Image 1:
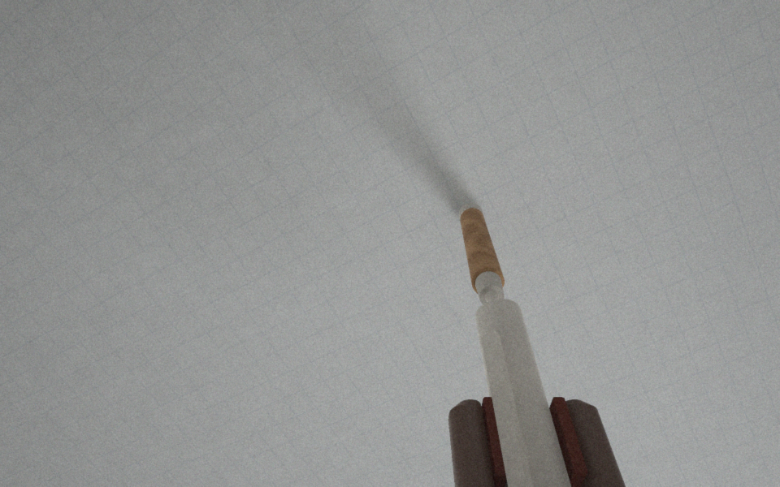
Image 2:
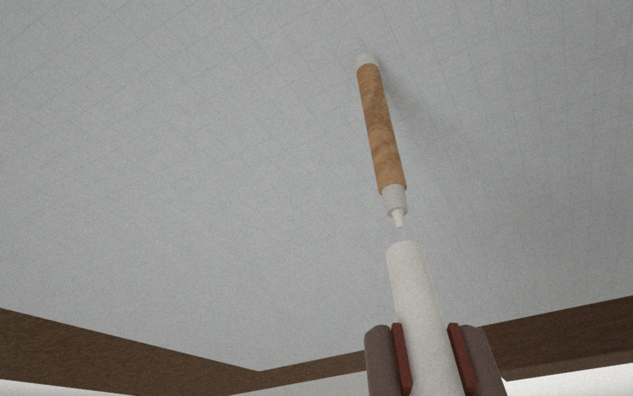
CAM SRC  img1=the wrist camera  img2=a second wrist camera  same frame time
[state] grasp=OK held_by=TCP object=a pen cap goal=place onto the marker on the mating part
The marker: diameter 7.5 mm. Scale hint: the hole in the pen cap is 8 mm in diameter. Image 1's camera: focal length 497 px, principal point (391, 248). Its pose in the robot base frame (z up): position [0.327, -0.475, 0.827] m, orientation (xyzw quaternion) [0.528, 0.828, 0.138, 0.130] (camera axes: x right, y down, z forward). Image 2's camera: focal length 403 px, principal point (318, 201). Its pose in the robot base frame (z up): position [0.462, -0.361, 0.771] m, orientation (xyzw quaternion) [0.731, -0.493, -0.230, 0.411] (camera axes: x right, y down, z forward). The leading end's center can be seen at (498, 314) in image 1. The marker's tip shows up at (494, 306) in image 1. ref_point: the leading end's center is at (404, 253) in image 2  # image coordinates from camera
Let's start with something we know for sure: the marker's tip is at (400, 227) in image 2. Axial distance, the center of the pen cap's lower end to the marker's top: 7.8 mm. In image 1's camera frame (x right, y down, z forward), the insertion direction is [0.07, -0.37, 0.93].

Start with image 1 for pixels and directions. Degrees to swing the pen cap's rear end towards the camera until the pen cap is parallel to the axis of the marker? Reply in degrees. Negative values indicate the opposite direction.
18
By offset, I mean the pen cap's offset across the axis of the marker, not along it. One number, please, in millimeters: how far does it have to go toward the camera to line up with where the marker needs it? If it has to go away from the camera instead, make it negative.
-1.9 mm
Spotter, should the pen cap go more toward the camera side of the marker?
No
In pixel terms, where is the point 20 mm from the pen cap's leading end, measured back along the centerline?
(513, 382)
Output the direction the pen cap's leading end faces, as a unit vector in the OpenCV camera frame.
[0.00, -0.63, 0.78]
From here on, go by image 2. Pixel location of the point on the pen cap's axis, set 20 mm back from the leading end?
(417, 308)
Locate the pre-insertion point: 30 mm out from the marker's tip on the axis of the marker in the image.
(421, 324)
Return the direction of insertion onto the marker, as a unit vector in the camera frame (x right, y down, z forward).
[-0.07, -0.83, 0.56]
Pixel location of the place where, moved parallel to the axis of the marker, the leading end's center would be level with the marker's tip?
(400, 230)
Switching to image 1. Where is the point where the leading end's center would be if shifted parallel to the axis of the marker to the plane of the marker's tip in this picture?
(494, 299)
